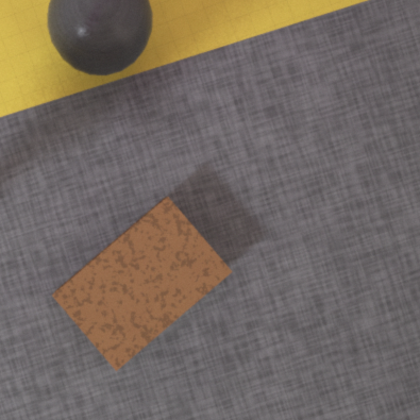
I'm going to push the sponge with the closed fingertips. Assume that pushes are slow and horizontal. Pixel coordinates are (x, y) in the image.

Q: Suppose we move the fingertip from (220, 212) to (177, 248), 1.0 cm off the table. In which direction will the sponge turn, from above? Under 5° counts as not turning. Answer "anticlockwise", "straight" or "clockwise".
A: straight
